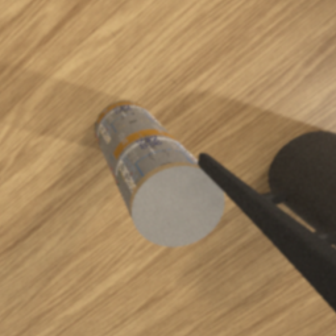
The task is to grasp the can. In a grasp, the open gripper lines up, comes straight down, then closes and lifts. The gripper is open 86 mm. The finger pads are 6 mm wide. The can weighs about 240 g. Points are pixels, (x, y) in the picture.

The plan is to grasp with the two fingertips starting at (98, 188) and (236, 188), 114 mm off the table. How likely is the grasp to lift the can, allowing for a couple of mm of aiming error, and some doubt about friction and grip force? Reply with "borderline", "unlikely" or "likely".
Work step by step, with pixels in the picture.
Way in: clear.
The fingers overlap it by 20 mm from their tips.
Width at the pads: 52 mm
Once gripped, the pads press on it head-on.
Weight: about 240 g
Center of mass: (144, 158), 3 mm horizontally from the middle of where it's gripped
The pads can hold that.
Answer: likely
